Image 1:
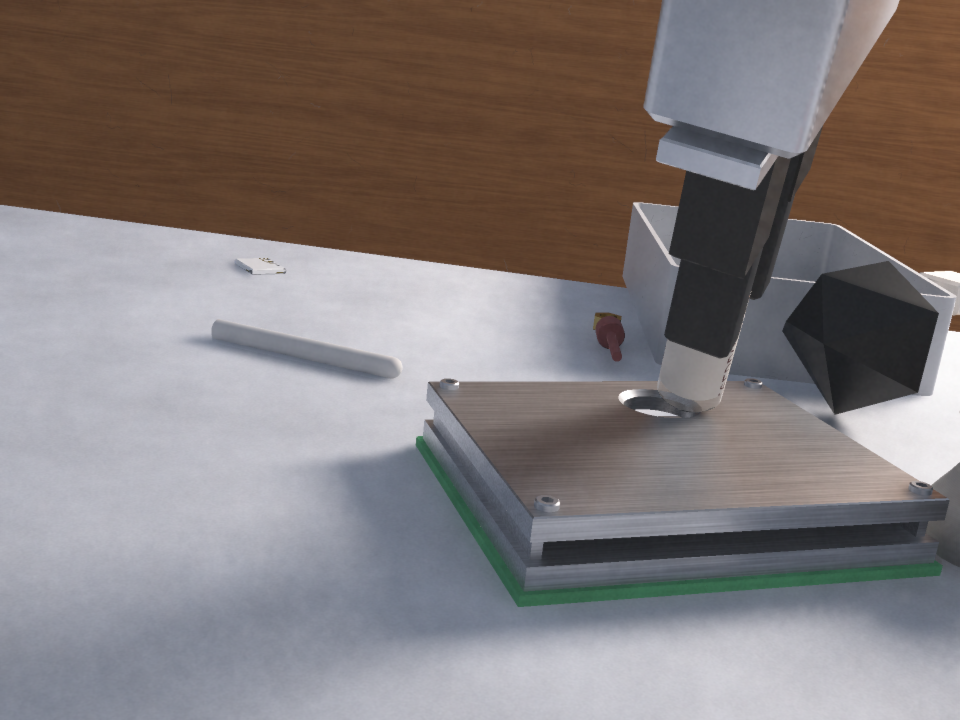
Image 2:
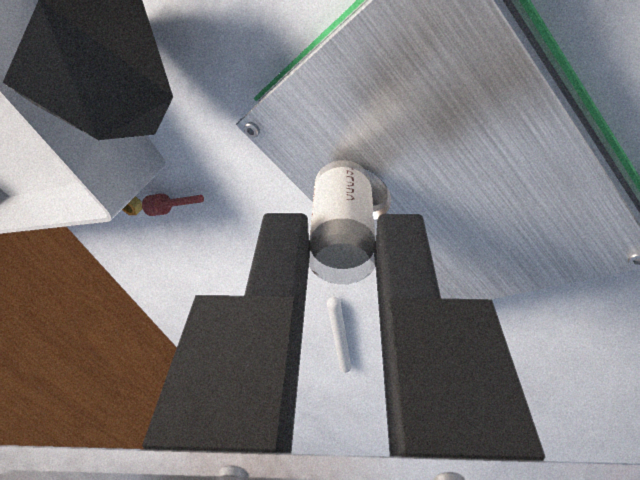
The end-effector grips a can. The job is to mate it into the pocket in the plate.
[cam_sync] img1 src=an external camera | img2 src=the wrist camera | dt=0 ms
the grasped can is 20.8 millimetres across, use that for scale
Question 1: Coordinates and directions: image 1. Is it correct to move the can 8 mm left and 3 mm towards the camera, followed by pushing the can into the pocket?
No. Swing the can's back end 3° left and 21° away from the camera, pivoting on its leading end. Then make that move, and push it straight in.
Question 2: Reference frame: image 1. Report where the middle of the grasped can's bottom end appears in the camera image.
(688,395)
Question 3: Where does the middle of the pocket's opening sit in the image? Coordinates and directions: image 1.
(659,403)
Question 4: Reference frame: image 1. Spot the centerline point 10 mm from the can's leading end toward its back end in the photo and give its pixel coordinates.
(694,371)
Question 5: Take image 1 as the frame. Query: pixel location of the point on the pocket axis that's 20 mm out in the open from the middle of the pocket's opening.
(669,343)
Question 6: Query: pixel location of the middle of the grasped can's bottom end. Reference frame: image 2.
(342,181)
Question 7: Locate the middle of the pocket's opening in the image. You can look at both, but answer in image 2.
(357,194)
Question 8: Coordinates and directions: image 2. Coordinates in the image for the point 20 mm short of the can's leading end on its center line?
(342,213)
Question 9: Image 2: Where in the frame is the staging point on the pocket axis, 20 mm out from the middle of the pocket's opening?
(339,229)
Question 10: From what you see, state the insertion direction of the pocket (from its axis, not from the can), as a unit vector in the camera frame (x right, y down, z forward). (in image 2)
[0.37, -0.68, 0.63]
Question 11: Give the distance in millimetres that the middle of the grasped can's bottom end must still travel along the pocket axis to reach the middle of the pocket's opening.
3 mm
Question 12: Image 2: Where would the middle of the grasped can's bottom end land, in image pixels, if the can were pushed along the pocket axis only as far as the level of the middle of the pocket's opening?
(345,176)
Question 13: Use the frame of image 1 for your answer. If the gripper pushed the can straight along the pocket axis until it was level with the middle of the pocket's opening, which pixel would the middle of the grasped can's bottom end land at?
(686,404)
